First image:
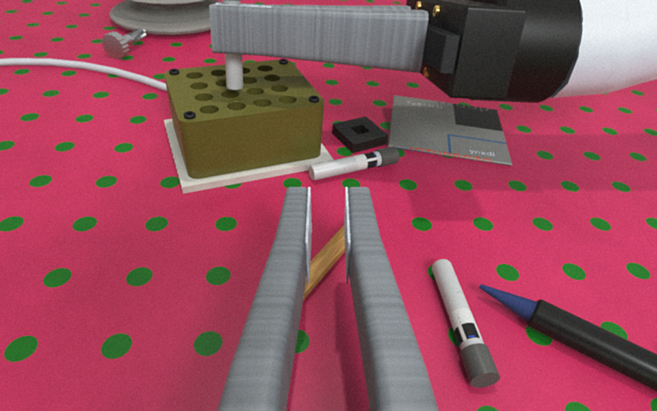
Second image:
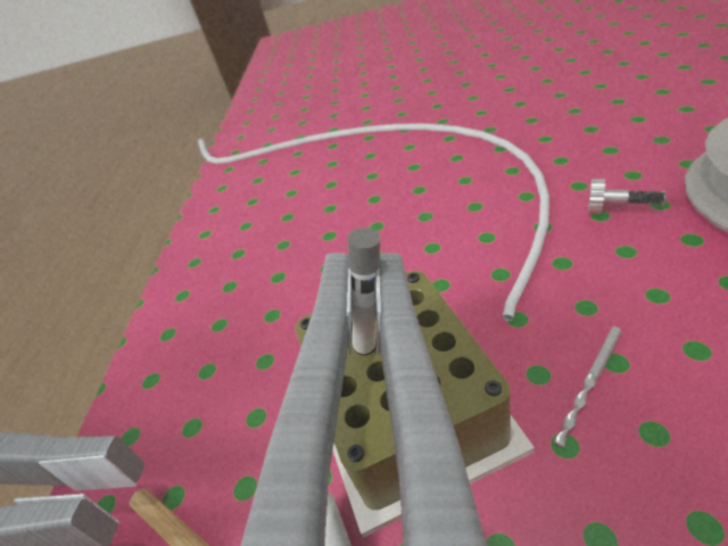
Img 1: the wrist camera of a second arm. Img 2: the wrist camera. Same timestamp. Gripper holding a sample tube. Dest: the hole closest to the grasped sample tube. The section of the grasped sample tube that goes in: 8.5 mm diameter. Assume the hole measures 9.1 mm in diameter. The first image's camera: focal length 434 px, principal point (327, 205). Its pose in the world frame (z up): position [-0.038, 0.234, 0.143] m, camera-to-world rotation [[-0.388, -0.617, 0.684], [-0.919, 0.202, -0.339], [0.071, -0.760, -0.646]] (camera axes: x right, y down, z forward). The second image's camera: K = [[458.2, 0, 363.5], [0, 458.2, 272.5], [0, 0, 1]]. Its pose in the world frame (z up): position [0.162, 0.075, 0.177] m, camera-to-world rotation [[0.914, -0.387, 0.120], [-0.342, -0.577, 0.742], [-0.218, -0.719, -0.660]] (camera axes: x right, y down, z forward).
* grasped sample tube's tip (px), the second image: (364, 345)
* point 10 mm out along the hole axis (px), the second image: (360, 329)
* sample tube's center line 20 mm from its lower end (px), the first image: (233, 47)
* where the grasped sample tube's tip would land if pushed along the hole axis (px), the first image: (235, 94)
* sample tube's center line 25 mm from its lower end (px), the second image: (364, 300)
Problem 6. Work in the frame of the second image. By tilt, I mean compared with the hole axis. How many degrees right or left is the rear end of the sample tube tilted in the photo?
12° right.
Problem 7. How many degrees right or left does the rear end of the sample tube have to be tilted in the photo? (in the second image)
12° left.
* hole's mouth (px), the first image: (230, 93)
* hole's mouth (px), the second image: (366, 345)
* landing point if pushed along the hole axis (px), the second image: (365, 351)
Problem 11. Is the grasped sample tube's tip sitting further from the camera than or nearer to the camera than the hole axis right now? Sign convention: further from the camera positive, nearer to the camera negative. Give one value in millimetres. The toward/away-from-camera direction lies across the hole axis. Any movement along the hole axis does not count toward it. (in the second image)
-2.6
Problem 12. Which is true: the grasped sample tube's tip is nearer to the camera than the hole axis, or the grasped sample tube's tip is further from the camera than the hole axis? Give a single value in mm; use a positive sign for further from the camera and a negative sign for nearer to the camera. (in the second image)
-2.6
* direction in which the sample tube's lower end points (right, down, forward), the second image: [0.00, 0.74, 0.67]
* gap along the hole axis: 3.4 mm
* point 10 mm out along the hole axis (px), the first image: (228, 75)
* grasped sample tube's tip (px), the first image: (234, 87)
